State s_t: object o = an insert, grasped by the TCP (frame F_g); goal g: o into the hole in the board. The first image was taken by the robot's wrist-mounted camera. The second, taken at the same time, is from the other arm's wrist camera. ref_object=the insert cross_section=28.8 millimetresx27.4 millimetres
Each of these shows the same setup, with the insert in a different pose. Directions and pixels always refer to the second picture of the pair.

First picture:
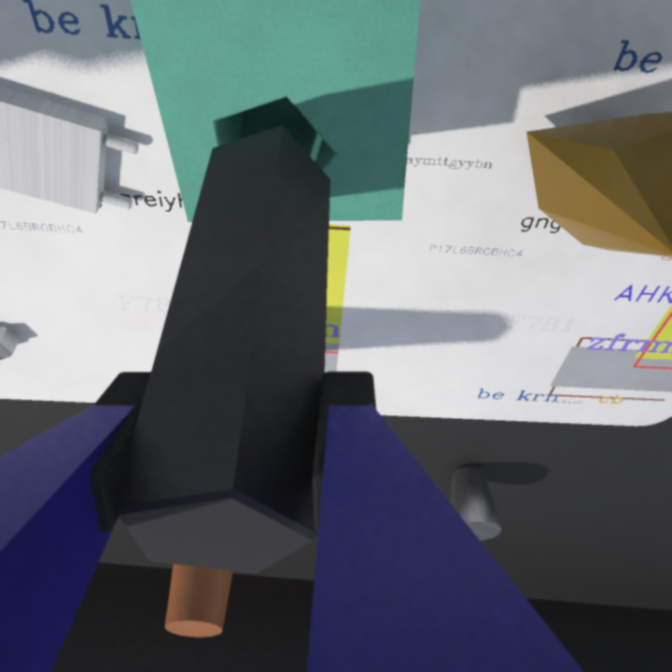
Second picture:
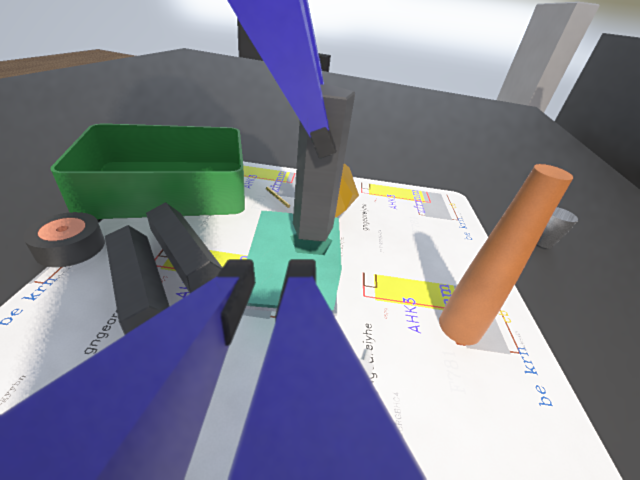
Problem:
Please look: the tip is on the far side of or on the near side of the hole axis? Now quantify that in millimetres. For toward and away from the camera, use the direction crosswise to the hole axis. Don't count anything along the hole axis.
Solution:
0.0 mm
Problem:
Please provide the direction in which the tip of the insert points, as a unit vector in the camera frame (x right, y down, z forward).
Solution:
[-0.11, 0.79, 0.60]
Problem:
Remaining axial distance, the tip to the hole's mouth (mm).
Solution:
10.1 mm

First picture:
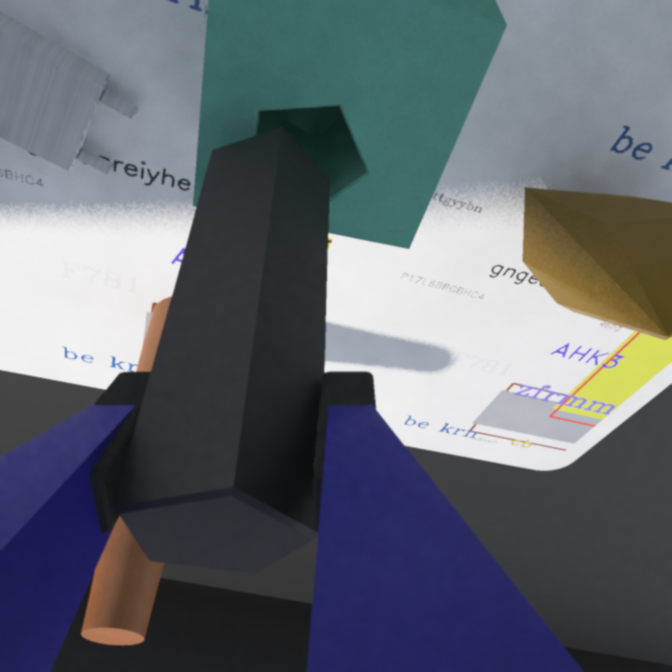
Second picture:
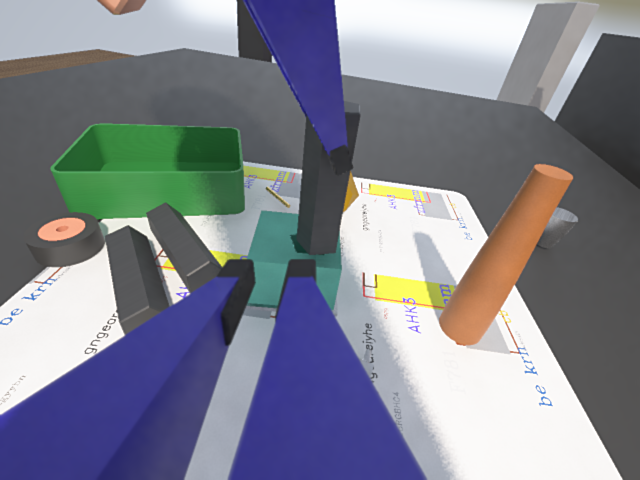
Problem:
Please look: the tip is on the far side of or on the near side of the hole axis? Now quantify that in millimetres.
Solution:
Near side, 7.7 mm
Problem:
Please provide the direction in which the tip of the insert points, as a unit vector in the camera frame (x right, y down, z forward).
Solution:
[-0.11, 0.79, 0.60]
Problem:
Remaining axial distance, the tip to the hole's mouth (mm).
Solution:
5.2 mm
